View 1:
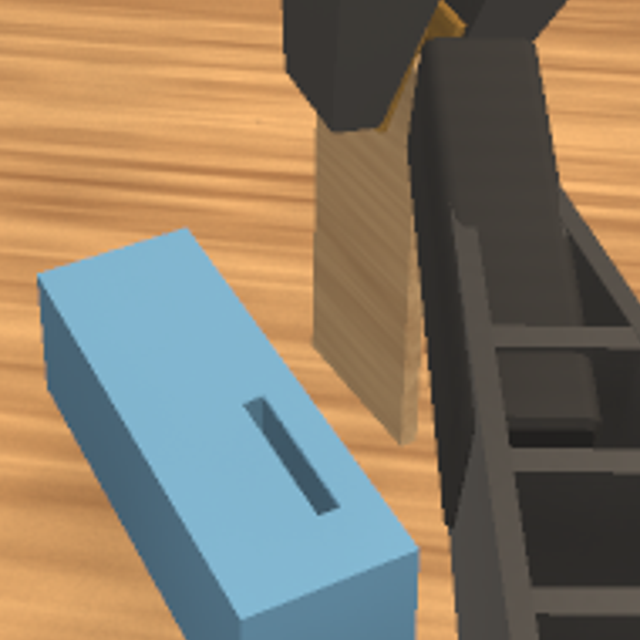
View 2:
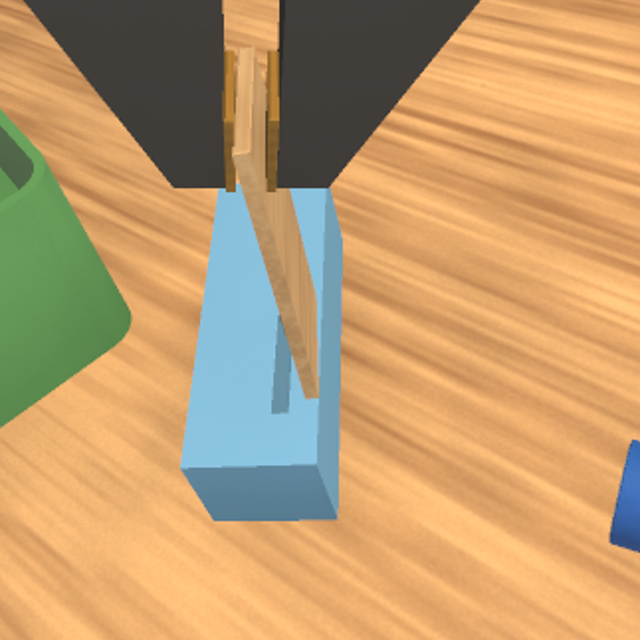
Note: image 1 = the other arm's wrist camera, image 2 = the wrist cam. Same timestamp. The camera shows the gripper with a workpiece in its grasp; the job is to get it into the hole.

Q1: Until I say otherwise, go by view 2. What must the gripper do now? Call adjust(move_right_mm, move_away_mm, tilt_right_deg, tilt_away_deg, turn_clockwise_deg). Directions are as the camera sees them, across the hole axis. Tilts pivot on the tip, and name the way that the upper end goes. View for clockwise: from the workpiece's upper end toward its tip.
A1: adjust(-5.9, 7.7, -2, -1, 3)
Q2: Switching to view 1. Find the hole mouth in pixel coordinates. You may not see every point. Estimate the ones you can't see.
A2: (289, 452)
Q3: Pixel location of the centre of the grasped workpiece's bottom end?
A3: (362, 393)
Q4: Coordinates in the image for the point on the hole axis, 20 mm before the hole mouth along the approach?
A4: (288, 340)
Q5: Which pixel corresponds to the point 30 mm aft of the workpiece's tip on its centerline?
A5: (368, 206)
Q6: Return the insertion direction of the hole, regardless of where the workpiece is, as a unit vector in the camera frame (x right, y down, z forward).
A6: [0.03, 0.87, 0.50]
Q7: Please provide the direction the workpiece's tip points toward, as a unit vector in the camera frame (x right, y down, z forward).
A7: [0.01, 0.88, 0.47]
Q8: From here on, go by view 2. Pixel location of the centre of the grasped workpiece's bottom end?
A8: (311, 346)
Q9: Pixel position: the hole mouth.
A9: (282, 361)
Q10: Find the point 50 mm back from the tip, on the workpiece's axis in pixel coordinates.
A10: (253, 132)
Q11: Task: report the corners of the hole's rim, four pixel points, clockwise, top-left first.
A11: (277, 314), (293, 313), (287, 412), (270, 412)
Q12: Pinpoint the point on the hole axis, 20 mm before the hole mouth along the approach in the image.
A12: (258, 298)
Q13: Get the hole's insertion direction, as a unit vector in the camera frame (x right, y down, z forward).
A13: [0.27, 0.62, 0.74]
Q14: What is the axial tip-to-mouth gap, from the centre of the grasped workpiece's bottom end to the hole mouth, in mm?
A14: 12 mm
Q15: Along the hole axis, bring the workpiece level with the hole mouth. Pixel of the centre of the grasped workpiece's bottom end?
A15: (323, 382)
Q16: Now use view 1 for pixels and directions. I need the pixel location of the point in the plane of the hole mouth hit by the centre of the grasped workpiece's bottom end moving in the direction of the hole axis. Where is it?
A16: (361, 459)
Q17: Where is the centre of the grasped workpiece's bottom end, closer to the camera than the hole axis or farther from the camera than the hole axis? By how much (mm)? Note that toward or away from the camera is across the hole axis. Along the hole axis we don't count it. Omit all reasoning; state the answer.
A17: Closer, 1 mm
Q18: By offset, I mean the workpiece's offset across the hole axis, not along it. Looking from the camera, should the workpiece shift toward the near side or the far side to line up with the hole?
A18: Far side
